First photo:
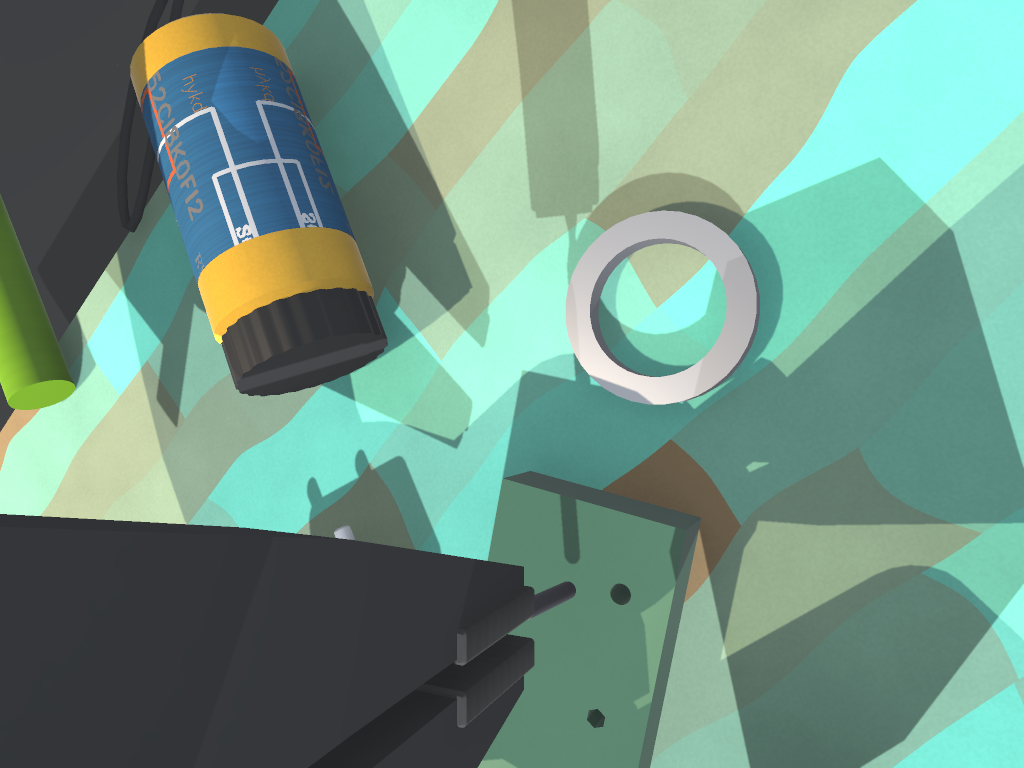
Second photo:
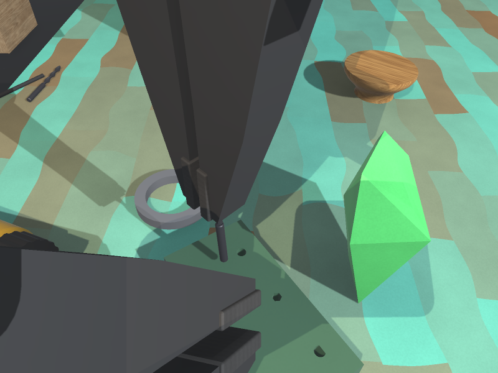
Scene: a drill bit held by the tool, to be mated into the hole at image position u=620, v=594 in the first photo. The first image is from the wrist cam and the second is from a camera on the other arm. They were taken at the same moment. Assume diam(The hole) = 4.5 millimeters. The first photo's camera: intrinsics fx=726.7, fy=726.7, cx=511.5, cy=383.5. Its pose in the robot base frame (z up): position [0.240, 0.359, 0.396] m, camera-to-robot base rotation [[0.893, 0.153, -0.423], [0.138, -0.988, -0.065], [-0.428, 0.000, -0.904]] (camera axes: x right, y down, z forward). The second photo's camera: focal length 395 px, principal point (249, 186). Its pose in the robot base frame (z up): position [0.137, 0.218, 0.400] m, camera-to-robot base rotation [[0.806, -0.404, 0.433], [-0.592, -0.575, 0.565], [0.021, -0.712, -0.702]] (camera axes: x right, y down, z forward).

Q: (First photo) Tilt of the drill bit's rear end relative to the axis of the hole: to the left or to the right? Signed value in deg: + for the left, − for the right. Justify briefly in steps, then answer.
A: Leading end at (568, 589)
10 mm back along its center line: (550, 597)
If it were straight, that would be at (550, 602)
The difference has a component of 0.1 px to the right
At about 4.66 px/mm, that's 0.1 / 4.66 = 0.0 mm
Its rear end leans asin(0.0 / 10) = 0° that way
=> 0
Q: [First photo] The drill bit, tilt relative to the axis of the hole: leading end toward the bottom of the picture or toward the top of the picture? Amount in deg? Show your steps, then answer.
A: Leading end at (568, 589)
10 mm back along its center line: (550, 597)
If it were straight, that would be at (550, 602)
The difference has a component of 4.5 px toward the top of the picture
At about 4.98 px/mm, that's 4.5 / 4.98 = 0.9 mm
Its rear end leans asin(0.9 / 10) = 5° that way, so its leading end points toward the bottom of the picture
=> 5° down
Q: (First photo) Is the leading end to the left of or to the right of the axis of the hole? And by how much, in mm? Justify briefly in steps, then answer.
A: Leading end at (568, 589), hole at (620, 594)
Gap along the axis ≈ 3.7 mm
Pushed straight in, it lands at (574, 585)
Its miss has a component of 46.2 px to the left
Scale that way ≈ 4.47 px/mm
Offset = 46.2 / 4.47 = 10.3 mm
=> 10.3 mm left
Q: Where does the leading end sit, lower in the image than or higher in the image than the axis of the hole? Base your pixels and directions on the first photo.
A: Higher
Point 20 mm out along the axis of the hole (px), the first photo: (589, 622)
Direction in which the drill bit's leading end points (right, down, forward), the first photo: [0.42, 0.09, 0.90]
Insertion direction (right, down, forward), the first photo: [0.43, 0.00, 0.90]
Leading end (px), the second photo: (224, 259)
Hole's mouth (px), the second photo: (241, 252)
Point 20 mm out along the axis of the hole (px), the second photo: (241, 224)
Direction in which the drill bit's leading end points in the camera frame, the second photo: [0.04, 0.76, 0.65]
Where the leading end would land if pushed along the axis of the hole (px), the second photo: (224, 264)
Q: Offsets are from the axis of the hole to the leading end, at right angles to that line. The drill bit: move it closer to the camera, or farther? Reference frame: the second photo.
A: Farther
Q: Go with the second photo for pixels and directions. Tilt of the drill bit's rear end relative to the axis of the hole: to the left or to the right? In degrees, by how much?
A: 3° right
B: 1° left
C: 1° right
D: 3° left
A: D
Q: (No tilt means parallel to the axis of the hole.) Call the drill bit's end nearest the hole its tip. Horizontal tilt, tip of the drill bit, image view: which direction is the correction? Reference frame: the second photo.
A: Left
